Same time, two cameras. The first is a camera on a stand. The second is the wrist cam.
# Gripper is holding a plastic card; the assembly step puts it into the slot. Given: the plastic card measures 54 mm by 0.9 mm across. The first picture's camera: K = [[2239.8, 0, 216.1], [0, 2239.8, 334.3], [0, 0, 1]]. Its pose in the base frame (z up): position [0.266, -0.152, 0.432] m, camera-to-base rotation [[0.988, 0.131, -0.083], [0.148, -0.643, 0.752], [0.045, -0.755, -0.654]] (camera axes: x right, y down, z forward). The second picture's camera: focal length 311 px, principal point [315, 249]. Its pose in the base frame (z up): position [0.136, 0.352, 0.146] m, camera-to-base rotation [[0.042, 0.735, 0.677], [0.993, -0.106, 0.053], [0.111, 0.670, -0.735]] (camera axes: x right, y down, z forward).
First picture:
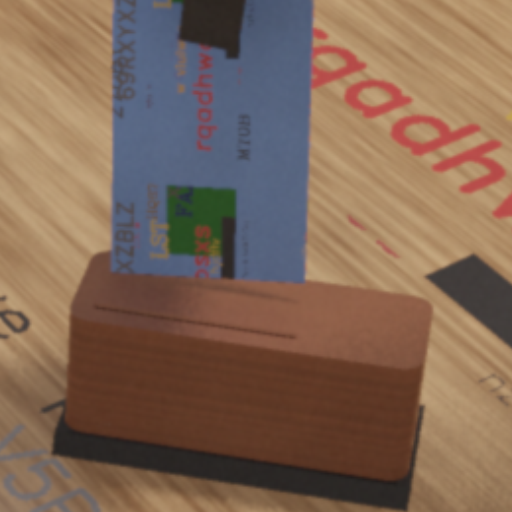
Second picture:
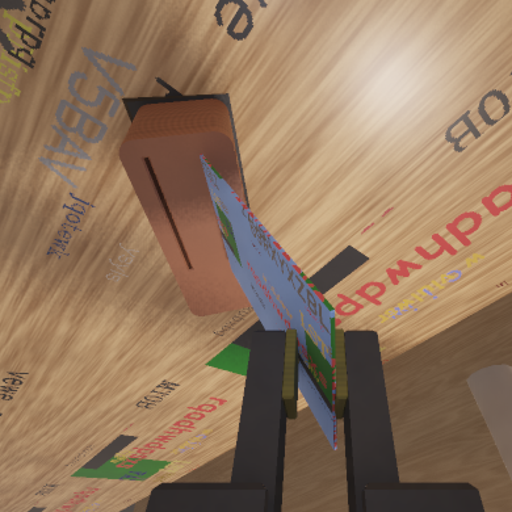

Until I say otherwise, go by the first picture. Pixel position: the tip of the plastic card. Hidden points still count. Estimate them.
[207, 277]
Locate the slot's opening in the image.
[195, 320]
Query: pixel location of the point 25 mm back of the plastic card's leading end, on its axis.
[209, 188]
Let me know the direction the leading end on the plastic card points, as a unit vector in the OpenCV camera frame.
[-0.02, 0.96, 0.28]
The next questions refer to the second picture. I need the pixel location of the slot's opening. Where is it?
[171, 222]
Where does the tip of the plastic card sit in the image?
[218, 219]
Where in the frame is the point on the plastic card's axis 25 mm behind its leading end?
[238, 250]
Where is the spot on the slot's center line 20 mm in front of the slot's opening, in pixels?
[166, 255]
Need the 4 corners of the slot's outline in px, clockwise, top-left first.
[144, 161], [148, 160], [191, 268], [188, 268]
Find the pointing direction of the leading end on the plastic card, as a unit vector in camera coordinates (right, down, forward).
[-0.50, -0.50, 0.70]
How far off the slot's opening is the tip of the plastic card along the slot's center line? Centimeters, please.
0.28 cm
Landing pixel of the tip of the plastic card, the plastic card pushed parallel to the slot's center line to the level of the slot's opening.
[218, 215]
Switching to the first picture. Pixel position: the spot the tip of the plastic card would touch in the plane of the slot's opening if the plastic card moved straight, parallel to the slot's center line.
[207, 286]
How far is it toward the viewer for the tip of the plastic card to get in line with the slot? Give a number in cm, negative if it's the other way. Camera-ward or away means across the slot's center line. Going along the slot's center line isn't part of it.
1.81
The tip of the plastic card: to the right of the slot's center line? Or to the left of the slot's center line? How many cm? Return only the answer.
0.25 cm right
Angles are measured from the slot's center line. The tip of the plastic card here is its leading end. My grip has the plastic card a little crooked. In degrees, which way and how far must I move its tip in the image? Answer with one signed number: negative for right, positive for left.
3°
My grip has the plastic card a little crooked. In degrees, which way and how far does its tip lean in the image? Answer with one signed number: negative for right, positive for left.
-3°
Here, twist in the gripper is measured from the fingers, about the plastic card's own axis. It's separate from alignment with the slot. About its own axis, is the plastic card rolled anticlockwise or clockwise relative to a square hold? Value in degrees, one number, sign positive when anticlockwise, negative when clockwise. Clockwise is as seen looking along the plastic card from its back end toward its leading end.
3
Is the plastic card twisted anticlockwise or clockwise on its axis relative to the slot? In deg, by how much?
0 degrees
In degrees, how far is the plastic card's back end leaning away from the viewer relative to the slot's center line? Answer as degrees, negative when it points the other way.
17
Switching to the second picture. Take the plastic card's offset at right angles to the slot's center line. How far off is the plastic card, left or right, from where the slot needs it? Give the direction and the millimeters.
17.5 mm right
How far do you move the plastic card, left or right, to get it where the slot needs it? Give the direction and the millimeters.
17.5 mm left
